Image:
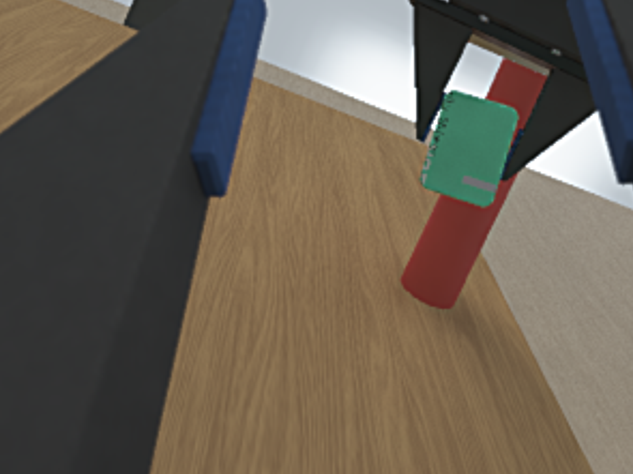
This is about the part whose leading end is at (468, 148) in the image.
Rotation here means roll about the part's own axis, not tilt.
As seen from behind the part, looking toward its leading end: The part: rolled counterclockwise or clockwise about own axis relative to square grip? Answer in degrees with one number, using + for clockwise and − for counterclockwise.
8
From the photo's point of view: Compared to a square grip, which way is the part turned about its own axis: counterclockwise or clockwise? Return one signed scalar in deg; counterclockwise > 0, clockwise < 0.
8
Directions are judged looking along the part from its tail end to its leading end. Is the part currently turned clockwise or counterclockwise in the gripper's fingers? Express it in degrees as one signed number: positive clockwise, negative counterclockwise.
8
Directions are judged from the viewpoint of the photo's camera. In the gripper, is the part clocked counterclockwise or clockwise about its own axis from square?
counterclockwise
